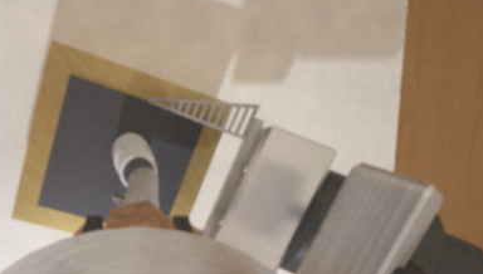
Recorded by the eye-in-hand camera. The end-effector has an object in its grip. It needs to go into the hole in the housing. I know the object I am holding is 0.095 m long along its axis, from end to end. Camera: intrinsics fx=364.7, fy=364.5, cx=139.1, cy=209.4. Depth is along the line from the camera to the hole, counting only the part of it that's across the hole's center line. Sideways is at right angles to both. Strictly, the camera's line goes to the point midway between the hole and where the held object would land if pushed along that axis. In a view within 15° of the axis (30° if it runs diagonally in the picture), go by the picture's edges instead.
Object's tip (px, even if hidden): x=143, y=180
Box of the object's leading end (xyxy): [130, 168, 156, 193]
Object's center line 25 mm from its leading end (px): x=142, y=194
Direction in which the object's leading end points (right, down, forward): [0.04, -0.37, 0.93]
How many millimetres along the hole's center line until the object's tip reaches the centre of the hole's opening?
Hard to tell at this size: roughly 0 to 8 mm. A closer look would settle it.
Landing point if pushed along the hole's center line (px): x=143, y=180
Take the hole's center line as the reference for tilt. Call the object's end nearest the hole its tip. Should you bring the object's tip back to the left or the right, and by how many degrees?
The left, 8°
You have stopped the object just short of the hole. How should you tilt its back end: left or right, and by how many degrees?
Right, 8°
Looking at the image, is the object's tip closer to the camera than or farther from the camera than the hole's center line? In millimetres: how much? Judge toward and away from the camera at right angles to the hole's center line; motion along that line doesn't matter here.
5.5 mm farther
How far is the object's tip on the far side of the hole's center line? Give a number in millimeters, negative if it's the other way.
5.5
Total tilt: 8°
